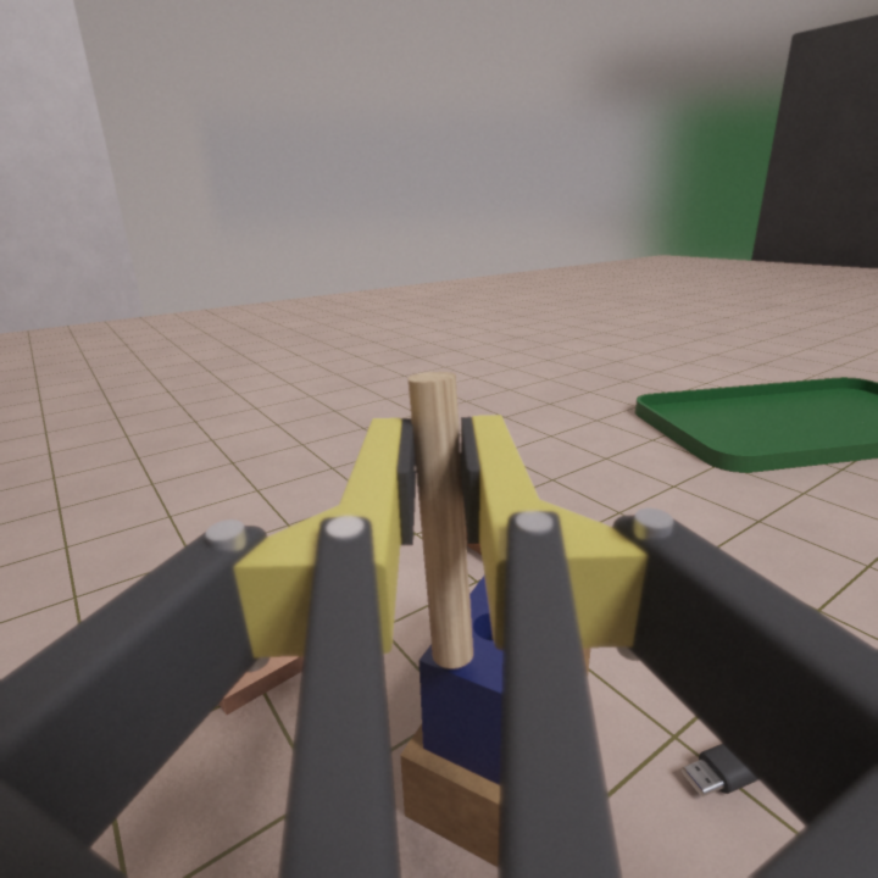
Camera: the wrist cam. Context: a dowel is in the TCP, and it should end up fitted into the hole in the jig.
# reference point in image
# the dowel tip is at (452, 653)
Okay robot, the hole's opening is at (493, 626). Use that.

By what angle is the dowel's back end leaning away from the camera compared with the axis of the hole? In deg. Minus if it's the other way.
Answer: +5
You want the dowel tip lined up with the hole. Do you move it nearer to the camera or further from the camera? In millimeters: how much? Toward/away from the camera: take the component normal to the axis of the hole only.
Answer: 12.9 mm further
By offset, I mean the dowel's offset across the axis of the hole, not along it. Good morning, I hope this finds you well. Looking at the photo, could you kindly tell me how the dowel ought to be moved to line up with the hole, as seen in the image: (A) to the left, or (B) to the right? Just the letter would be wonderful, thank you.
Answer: B
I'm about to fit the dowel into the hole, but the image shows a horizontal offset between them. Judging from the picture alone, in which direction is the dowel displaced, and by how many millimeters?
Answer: Left, 9.4 mm.
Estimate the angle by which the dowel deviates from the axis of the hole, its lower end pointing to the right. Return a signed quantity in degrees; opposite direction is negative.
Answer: +3
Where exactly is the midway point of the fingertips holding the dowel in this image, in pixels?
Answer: (437, 451)
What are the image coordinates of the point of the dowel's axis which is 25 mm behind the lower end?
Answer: (445, 554)
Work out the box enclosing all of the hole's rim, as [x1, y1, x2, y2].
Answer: [473, 613, 513, 640]
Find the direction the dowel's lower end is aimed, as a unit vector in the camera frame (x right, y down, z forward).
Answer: [0.07, 0.95, 0.31]
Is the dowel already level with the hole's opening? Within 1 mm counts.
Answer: no
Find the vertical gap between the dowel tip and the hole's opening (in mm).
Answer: 3.4
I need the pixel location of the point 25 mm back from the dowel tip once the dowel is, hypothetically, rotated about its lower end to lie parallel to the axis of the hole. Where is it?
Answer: (450, 559)
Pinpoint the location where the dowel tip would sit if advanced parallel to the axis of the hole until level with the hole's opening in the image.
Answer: (453, 665)
